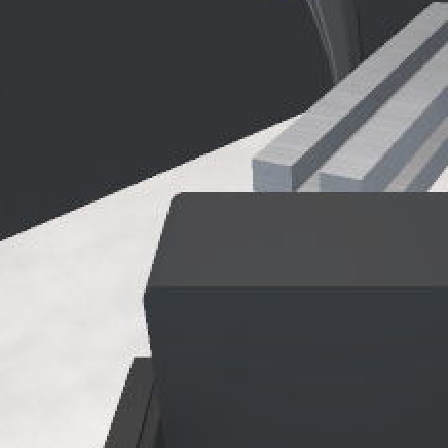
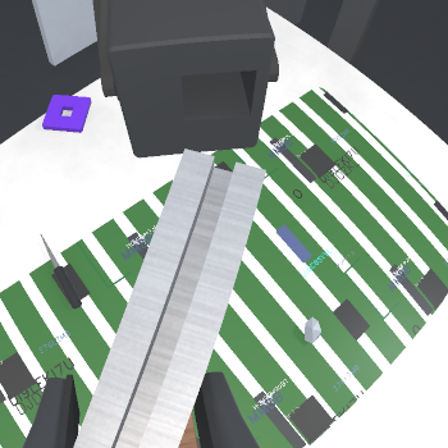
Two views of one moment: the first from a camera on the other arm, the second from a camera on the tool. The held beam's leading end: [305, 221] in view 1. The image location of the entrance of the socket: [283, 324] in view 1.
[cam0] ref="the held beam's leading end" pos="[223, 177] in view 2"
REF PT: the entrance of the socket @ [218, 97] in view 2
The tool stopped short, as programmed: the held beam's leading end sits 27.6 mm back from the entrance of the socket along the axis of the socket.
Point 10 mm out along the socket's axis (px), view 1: [287, 285]
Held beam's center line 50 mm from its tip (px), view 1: [405, 115]
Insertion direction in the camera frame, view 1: [0.00, 0.58, -0.81]
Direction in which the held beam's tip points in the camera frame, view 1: [-0.39, 0.50, -0.77]
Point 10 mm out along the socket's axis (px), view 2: [223, 124]
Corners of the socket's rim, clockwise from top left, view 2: [181, 76], [256, 70], [250, 115], [184, 121]
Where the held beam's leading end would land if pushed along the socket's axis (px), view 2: [210, 95]
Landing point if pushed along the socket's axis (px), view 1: [299, 318]
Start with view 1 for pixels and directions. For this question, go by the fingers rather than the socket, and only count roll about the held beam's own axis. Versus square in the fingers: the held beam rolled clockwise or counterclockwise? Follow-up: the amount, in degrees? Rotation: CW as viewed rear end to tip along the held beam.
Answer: Counterclockwise, 10°
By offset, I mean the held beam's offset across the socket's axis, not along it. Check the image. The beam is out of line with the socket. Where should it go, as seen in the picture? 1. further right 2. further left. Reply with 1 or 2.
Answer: 2
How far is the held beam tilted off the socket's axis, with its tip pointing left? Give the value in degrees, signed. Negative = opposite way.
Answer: 23
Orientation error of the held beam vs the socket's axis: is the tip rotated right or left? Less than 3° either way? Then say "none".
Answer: Left
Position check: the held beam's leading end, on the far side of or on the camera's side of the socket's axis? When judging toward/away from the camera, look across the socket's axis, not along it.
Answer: Camera's side
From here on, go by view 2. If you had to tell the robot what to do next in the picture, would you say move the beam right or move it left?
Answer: I'd say move it right.
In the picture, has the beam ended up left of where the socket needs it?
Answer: Yes
